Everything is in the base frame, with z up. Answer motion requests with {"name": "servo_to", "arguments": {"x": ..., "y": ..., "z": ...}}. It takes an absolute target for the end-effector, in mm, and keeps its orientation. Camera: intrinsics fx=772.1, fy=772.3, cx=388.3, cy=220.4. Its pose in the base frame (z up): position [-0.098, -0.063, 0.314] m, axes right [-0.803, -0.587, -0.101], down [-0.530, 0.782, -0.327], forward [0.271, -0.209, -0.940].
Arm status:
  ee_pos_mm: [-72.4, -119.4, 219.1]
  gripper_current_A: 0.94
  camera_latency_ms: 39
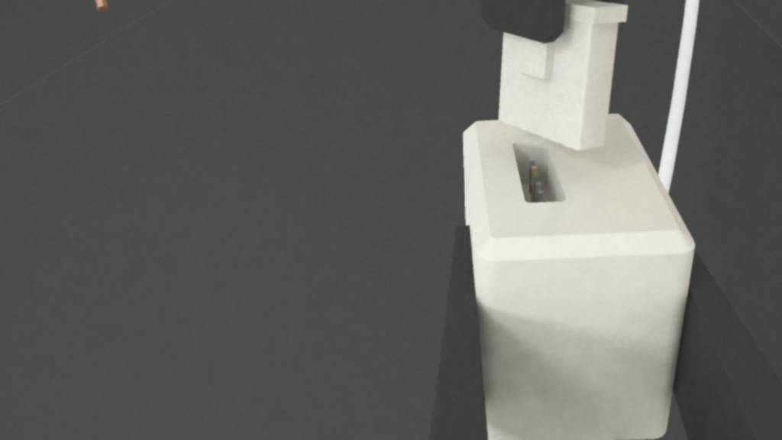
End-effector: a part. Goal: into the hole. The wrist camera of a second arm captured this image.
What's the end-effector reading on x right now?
-72.4
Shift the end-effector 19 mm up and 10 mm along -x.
{"name": "servo_to", "arguments": {"x": -82.4, "y": -119.4, "z": 238.1}}
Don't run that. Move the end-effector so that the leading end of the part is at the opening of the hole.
{"name": "servo_to", "arguments": {"x": -73.8, "y": -114.5, "z": 217.1}}
